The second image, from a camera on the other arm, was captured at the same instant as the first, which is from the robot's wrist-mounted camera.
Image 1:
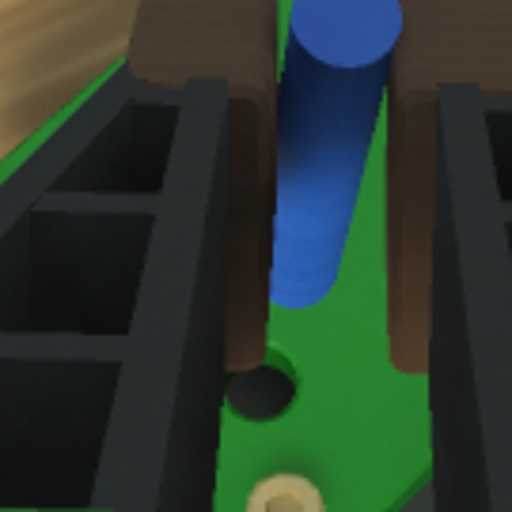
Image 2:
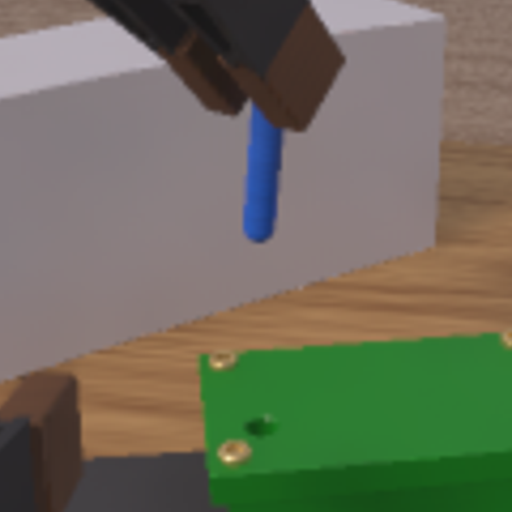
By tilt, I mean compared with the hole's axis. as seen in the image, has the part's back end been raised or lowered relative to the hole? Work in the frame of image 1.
it's been raised.

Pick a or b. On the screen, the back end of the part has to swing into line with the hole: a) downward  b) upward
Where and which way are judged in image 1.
a

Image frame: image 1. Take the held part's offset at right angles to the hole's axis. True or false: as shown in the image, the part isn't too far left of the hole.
True

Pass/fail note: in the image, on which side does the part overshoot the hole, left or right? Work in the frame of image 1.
Right

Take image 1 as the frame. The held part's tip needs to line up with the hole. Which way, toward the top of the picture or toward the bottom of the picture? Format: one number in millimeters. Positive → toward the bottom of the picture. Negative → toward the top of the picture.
-3.1

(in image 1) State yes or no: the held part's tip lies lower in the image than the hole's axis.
Yes

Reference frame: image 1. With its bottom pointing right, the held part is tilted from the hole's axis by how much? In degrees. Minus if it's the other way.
-4

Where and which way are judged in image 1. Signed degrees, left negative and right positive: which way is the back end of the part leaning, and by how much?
+4°
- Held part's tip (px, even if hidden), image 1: (292, 278)
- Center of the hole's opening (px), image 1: (259, 380)
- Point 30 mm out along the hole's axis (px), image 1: (251, 290)
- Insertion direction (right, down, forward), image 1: [0.01, 0.39, 0.92]
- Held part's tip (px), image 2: (257, 241)
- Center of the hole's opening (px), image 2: (261, 426)
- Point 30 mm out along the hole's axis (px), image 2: (256, 299)
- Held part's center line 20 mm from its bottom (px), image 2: (266, 138)
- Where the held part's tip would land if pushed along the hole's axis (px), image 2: (264, 438)
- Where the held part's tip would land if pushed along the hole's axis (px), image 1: (296, 415)

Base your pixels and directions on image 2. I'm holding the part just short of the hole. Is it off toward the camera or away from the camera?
It's off toward the camera.
